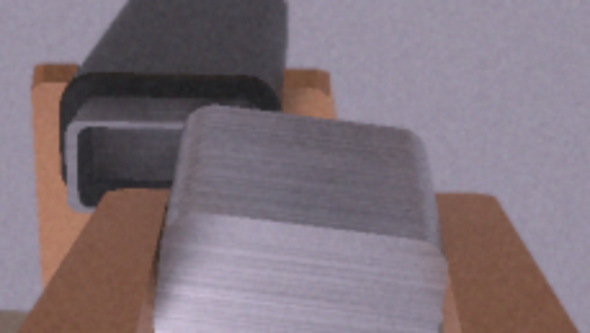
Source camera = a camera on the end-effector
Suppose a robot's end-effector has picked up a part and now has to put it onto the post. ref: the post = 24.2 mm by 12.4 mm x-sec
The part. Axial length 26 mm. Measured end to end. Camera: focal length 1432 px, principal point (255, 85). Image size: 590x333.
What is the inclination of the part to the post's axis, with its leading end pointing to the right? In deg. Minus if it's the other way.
-2
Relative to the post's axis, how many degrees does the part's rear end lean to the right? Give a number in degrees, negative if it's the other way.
2
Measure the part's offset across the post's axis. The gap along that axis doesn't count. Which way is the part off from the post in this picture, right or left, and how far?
Right, 17.0 mm
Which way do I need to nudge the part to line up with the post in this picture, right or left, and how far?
Left, 17.0 mm
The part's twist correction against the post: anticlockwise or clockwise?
The twist correction is anticlockwise.
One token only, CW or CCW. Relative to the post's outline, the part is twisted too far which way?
CW
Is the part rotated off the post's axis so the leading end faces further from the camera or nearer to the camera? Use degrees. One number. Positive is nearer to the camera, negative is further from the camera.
10
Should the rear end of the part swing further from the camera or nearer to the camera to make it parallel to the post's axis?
Nearer
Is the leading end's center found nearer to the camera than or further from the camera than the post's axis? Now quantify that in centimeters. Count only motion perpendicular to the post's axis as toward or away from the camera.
0.75 cm nearer
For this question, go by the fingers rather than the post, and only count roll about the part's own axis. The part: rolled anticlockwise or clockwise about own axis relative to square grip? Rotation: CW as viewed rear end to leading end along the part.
Clockwise
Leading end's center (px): (300, 179)
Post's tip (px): (159, 169)
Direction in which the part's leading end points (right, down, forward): [0.03, -0.39, 0.92]
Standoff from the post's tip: 1.85 cm
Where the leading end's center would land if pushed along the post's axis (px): (300, 138)
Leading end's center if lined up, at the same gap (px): (144, 213)
